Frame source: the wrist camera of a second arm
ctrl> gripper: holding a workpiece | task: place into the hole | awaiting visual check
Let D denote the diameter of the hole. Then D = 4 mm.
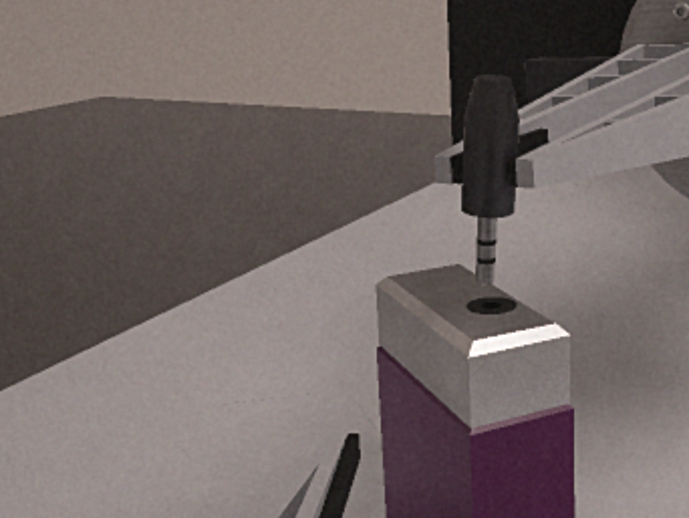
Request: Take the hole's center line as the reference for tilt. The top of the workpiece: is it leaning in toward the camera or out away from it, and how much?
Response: In toward the camera, 3 degrees
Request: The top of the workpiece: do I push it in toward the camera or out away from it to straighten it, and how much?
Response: Out away from the camera, 3 degrees
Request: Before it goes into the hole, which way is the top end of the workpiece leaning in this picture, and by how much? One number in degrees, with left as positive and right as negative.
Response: -4°
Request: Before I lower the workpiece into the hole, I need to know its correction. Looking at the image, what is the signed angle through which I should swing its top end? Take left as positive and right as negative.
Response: 4°
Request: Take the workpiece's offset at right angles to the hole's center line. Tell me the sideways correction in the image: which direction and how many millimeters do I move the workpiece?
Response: Right, 1 mm
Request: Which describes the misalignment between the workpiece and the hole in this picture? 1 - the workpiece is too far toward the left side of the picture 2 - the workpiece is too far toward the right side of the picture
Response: 1
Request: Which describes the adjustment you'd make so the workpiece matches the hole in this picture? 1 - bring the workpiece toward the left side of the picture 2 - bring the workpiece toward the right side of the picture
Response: 2
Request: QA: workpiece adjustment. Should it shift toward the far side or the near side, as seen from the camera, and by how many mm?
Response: Far side, 7 mm
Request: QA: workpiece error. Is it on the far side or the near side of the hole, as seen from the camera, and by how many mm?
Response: Near side, 7 mm
